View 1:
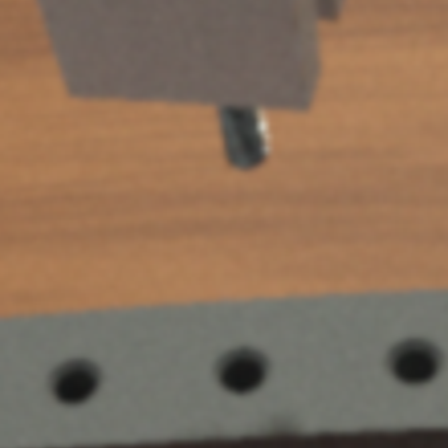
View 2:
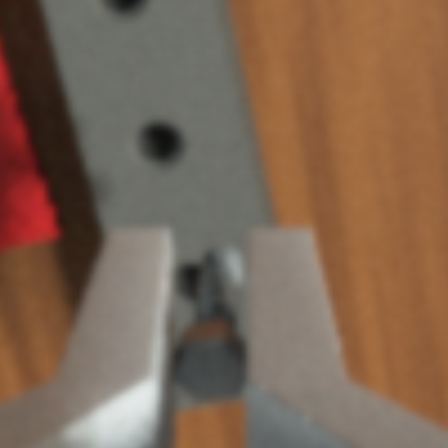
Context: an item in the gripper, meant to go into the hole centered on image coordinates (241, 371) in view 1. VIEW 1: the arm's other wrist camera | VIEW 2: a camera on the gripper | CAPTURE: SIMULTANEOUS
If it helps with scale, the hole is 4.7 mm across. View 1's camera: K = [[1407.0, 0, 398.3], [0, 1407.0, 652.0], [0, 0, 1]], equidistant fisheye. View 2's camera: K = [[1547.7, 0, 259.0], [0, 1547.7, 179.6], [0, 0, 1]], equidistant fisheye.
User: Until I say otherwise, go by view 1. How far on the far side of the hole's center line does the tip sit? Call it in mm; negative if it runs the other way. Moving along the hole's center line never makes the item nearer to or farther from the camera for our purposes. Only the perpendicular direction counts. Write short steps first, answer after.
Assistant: View 1: tip at (247, 156), hole at (241, 371)
View 2: tip at (221, 263), hole at (156, 145)
Let g be the gap along the axis, d the offset away from view 1's camera, and s the offset to the right in view 1
s ≈ 4.5 mm
In view 1 it looks 19.6 mm out along the axis: 0.61 g + 0.79 d - 0.02 s = 19.6
In view 2 it looks 10.2 mm out along the axis: 0.41 g - 0.47 d + 0.78 s = 10.2
Solving: g = 23.8 mm, d = 6.5 mm
=> 6.5
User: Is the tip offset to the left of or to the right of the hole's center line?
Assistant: right
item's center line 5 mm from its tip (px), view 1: (240, 118)
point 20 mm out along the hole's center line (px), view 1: (214, 241)
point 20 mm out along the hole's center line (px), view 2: (144, 228)
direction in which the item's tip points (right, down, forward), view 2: [0.03, -0.42, 0.91]
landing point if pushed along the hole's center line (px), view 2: (226, 161)
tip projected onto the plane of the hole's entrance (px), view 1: (274, 316)
